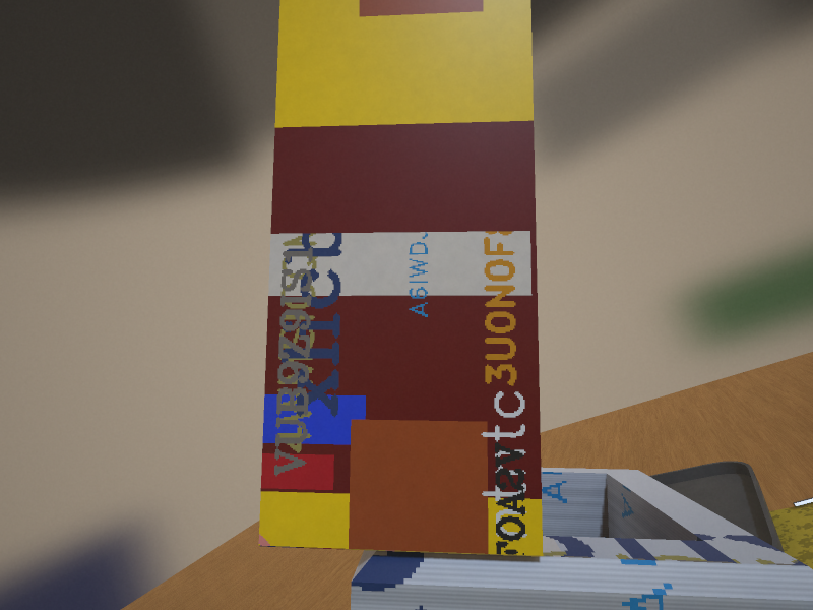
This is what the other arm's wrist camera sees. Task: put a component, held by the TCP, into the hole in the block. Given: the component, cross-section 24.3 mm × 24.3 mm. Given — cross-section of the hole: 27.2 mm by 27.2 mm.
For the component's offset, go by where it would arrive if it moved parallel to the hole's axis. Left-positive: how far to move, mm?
-14.1 mm
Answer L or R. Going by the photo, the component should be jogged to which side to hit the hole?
R
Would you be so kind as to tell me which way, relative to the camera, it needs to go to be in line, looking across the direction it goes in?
Away from the camera
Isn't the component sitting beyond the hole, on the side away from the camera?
No
